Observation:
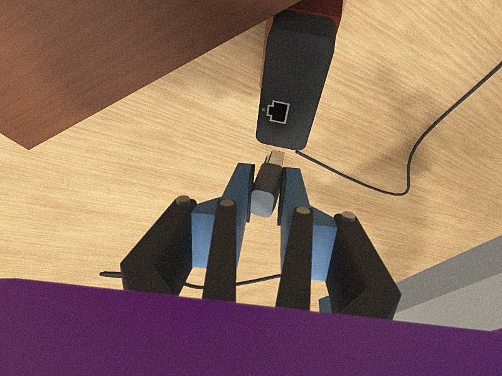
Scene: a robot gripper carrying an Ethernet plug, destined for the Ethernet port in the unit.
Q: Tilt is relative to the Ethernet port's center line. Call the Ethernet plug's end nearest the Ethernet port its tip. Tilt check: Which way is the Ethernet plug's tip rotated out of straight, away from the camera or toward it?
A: The tip is rotated 12.0° away from the camera.
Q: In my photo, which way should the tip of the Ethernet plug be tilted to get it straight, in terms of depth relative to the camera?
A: Toward the camera
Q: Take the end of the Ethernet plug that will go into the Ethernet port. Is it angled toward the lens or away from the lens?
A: Away from the lens
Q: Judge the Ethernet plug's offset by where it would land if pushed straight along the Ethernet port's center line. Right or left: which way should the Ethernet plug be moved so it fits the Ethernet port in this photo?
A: left
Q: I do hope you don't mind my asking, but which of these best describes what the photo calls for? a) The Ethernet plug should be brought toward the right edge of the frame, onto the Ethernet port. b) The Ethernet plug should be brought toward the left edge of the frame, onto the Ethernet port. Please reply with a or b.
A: b
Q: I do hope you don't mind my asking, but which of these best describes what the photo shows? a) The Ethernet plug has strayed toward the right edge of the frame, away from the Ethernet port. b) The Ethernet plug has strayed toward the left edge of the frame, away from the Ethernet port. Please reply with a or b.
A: a
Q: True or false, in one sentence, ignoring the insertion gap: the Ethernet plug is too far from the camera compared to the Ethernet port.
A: True, it is too far from the camera.
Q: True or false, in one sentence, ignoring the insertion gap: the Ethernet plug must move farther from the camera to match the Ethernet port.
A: False, it must not move farther from the camera.
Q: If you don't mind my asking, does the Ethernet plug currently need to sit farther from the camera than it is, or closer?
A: closer
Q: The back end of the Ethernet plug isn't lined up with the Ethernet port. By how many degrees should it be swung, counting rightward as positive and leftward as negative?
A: +4.1°
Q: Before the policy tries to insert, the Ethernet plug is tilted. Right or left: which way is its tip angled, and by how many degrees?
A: Right, 4.1 degrees
